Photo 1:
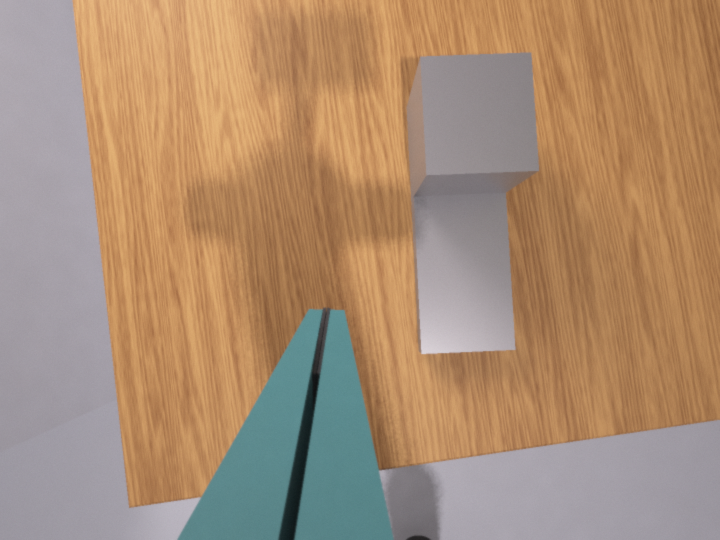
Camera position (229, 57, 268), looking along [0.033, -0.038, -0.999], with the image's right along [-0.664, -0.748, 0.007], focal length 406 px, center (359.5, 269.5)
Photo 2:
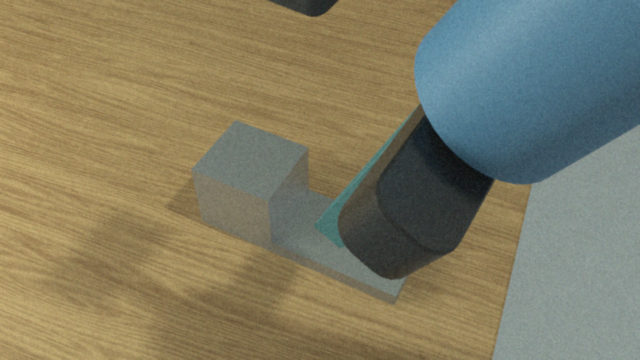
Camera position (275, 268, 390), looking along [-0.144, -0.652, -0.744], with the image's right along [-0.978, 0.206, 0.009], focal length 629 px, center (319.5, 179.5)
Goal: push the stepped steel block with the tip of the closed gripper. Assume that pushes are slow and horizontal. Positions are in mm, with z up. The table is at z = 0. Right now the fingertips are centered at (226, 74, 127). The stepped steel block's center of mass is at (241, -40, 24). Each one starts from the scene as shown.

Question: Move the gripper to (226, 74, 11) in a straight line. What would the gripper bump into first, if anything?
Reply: Nothing

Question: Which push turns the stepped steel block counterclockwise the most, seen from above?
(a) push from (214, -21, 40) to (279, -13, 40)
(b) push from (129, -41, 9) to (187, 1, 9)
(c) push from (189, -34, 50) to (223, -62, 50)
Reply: (c)

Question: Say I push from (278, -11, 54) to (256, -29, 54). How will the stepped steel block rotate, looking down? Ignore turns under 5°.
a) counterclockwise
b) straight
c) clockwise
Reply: b
